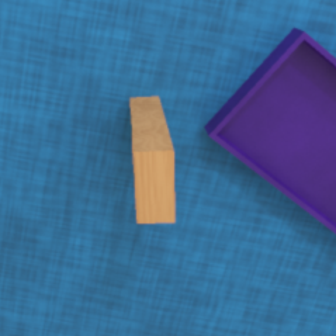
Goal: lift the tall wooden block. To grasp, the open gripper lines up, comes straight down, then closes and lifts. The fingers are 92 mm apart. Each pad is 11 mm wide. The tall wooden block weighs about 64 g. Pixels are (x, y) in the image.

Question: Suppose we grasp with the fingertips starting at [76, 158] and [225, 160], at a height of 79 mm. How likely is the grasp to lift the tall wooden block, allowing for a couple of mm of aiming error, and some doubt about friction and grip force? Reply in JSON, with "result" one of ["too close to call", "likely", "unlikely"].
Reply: {"result": "likely"}
